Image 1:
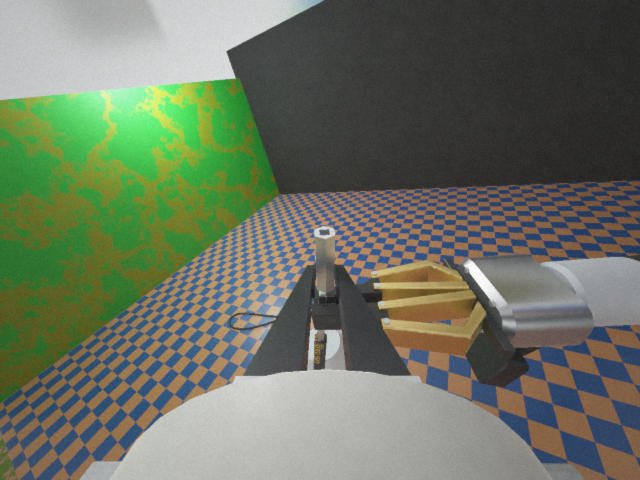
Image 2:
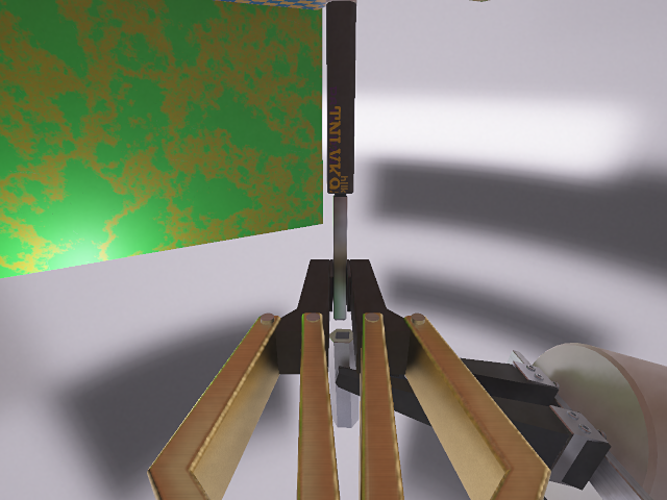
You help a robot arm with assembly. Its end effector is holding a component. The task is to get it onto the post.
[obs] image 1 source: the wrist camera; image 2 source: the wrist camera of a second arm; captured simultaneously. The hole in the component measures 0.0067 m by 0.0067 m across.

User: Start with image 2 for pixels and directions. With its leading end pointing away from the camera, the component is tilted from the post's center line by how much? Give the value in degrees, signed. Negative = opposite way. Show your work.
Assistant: Leading end at (342, 335)
30 mm back along its center line: (344, 387)
If it were straight, that would be at (342, 389)
The difference has a component of 2.0 px away from the camera
At about 1.24 px/mm, that's 2.0 / 1.24 = 1.6 mm
Its tail end leans asin(1.6 / 30) = 3° that way, so its leading end points towards the camera
Answer: -3
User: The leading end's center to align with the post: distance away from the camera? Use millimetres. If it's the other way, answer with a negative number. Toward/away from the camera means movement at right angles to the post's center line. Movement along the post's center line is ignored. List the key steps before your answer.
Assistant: Image 2: leading end at (342, 335), post at (339, 318)
Image 1: leading end at (325, 286), post at (323, 292)
Let g be the gap along the axis, d the offset away from image 2's camera, and s the offset to the right in image 2
s ≈ 1.3 mm
In image 2 it looks 7.9 mm out along the axis: 0.91 g - 0.42 d = 7.9
In image 1 it looks 1.4 mm across the axis (right is positive): -1.0 d + 0.04 s = 1.4
Solving: g = 8.1 mm, d = -1.3 mm
Answer: +1.3
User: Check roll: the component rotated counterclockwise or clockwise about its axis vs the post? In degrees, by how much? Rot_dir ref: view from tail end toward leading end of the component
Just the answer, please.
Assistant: counterclockwise, 6°
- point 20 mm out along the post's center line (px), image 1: (324, 273)
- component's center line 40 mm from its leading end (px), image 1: (324, 244)
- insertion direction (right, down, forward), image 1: [-0.03, 0.83, 0.55]
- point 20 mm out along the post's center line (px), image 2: (339, 355)
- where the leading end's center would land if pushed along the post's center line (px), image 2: (342, 319)
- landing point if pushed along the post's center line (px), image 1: (324, 293)
